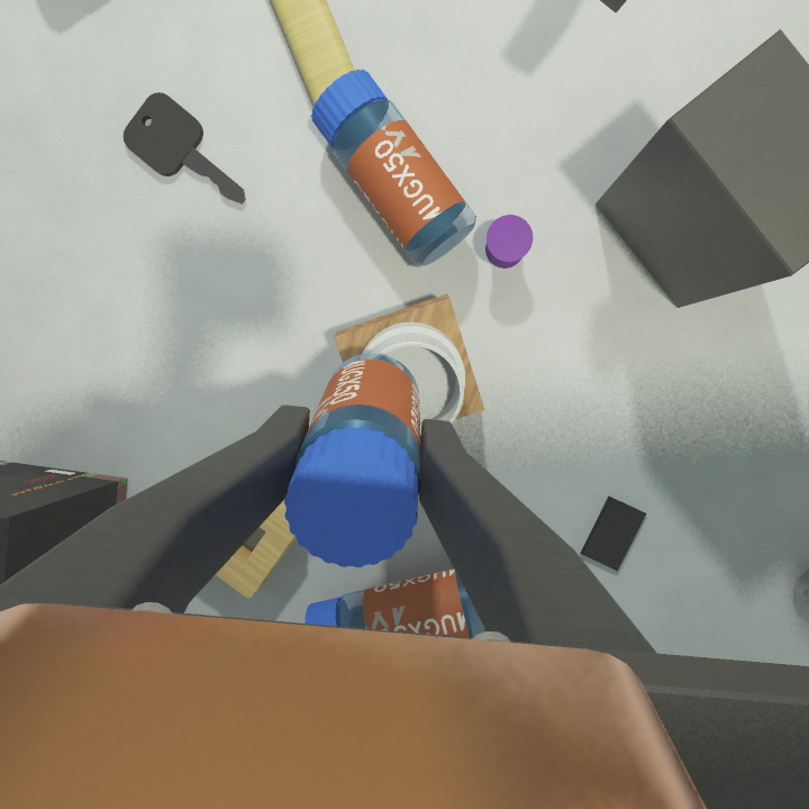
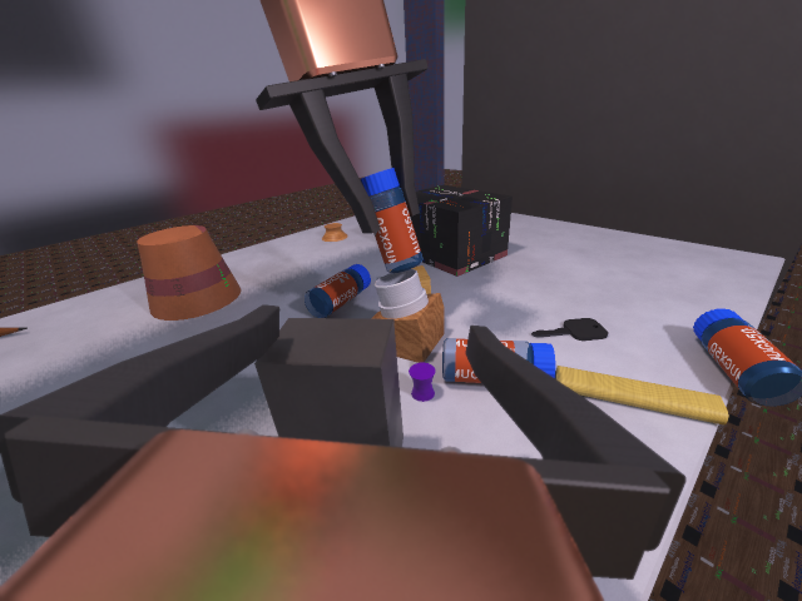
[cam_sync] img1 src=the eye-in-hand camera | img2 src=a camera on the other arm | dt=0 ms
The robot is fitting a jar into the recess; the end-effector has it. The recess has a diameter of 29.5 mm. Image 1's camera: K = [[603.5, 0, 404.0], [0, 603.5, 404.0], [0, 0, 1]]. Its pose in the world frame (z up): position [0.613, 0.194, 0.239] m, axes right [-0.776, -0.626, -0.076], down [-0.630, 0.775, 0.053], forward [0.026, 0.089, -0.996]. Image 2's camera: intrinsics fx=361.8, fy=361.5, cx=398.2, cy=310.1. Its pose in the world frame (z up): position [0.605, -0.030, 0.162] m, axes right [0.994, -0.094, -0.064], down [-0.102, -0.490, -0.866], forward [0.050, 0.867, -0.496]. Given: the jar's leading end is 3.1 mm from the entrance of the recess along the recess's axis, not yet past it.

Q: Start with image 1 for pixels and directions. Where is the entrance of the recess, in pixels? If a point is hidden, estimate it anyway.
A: [411, 393]
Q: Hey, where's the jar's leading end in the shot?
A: [373, 395]
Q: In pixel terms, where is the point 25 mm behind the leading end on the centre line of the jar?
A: [367, 428]
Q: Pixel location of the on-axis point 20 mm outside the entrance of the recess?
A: [413, 413]
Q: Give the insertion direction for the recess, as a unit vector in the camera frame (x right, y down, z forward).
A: [-0.01, -0.29, 0.96]
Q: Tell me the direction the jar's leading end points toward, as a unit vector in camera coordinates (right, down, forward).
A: [0.02, -0.36, 0.93]
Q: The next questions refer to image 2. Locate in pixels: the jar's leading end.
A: [405, 267]
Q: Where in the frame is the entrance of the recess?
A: [395, 277]
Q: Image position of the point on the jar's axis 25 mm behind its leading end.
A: [394, 234]
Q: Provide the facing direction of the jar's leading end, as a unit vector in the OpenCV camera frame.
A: [0.31, 0.90, 0.31]
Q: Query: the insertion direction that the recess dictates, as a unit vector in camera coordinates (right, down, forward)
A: [0.29, 0.88, 0.37]
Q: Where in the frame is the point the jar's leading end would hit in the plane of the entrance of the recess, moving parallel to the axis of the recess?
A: [406, 271]
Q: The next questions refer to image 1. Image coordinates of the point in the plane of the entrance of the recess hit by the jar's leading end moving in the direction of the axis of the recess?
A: [373, 393]
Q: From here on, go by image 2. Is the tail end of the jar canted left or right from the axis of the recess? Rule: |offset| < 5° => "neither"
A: neither
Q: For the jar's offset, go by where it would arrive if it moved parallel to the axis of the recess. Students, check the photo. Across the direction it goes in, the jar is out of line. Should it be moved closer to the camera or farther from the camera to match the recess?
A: Closer
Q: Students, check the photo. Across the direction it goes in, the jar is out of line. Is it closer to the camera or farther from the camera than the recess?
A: Farther
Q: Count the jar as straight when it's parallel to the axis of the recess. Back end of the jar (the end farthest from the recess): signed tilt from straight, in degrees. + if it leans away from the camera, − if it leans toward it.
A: 3.8°
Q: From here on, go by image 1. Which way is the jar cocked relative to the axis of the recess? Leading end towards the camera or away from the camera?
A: Towards
